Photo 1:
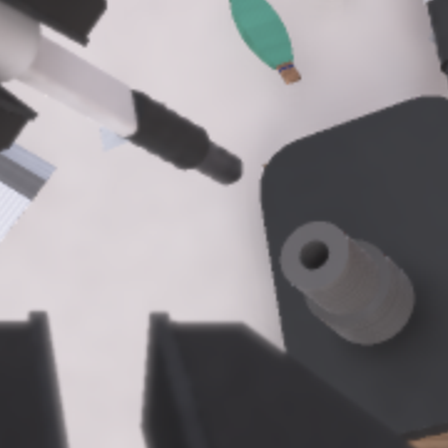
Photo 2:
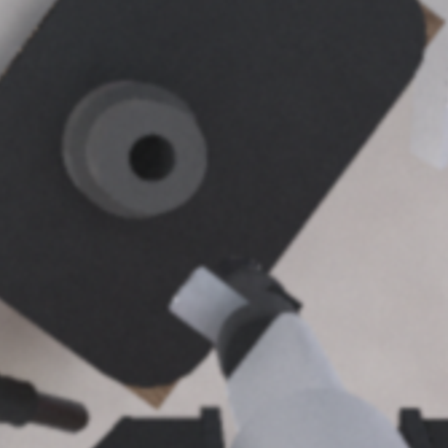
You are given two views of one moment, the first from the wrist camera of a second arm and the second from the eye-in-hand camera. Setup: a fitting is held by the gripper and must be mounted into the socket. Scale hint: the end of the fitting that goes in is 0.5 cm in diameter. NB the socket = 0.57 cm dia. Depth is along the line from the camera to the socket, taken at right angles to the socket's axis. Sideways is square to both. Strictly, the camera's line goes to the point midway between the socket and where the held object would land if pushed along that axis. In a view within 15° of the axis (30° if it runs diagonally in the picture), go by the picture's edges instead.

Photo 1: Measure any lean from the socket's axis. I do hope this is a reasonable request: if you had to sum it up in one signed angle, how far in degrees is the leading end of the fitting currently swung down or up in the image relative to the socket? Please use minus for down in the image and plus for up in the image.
+6.1°
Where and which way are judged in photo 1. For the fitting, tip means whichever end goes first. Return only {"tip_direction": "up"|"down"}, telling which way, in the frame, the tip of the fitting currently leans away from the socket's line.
{"tip_direction": "up"}
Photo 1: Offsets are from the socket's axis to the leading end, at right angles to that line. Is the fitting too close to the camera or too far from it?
Too close
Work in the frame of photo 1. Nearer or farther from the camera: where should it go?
farther
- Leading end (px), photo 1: (232, 172)
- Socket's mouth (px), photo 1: (314, 254)
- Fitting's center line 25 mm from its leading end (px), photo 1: (145, 122)
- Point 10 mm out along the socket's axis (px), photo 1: (289, 234)
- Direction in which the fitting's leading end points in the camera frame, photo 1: [0.66, 0.29, 0.70]
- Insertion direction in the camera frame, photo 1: [0.62, 0.40, 0.68]
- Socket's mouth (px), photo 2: (152, 158)
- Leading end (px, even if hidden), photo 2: (236, 281)
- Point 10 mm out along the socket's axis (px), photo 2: (164, 164)
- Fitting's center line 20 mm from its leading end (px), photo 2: (256, 329)
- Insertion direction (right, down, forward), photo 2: [-0.10, -0.11, 0.99]
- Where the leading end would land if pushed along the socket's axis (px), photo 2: (164, 226)
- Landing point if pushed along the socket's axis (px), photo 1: (351, 273)
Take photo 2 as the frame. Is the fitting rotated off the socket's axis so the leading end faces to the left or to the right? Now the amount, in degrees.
6.3 degrees right
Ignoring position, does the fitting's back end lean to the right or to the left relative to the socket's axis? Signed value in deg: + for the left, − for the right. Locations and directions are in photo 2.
+6.3
